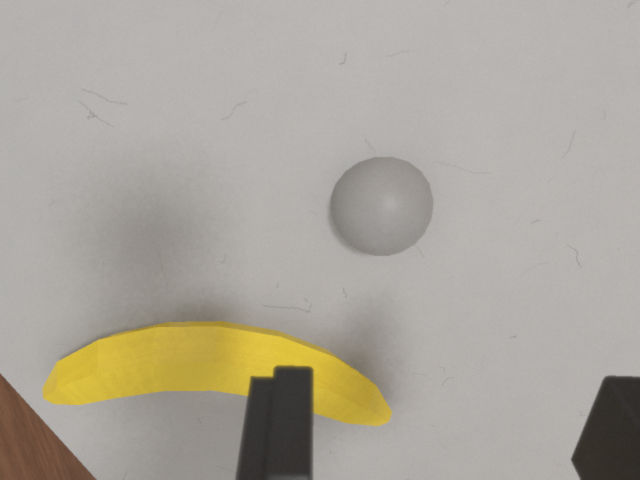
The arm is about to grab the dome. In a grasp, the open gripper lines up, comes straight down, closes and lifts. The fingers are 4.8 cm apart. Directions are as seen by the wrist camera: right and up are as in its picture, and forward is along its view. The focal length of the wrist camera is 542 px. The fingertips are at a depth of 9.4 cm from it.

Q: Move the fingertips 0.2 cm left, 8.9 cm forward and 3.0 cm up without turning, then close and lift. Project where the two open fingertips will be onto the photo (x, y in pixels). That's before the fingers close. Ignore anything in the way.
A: (308, 239) and (449, 244)

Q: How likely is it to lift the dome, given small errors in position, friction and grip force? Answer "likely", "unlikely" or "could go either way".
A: unlikely

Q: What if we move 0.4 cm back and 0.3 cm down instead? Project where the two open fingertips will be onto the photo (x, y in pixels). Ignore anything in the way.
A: (311, 437) and (595, 445)

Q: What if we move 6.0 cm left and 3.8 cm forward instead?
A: (67, 362) and (265, 368)

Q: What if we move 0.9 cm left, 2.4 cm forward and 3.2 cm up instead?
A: (273, 228) and (492, 237)

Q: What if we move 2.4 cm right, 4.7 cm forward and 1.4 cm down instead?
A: (408, 409) and (591, 414)
